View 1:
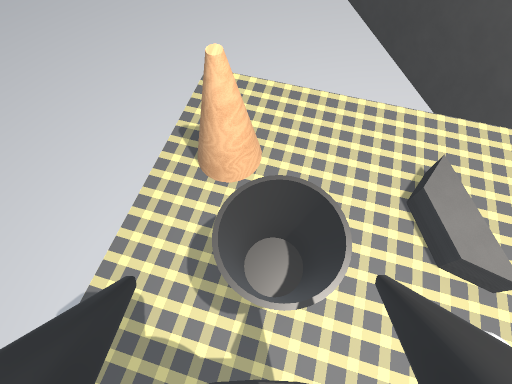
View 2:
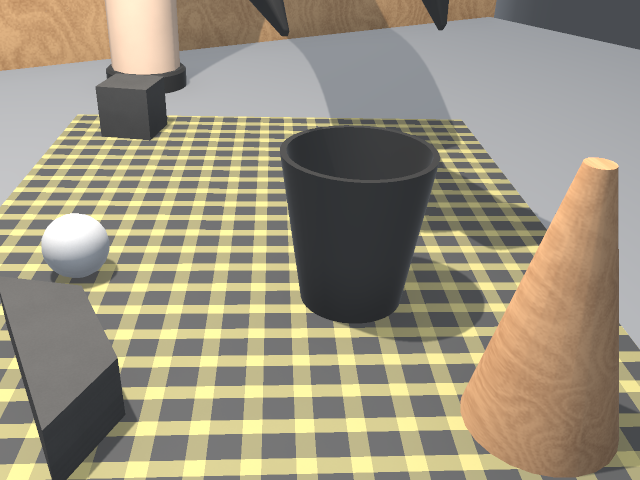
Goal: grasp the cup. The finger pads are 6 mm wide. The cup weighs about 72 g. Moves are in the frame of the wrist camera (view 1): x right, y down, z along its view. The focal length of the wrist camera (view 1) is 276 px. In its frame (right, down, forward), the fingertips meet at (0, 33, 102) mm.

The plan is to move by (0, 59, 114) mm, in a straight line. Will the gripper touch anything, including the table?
No.

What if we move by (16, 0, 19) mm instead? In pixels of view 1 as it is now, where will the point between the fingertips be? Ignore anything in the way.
(291, 266)

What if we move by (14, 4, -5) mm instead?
(296, 296)

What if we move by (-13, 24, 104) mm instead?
(238, 267)

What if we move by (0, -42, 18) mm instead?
(255, 172)

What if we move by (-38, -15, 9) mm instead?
(161, 236)

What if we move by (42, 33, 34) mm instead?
(341, 324)

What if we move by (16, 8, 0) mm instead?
(299, 301)
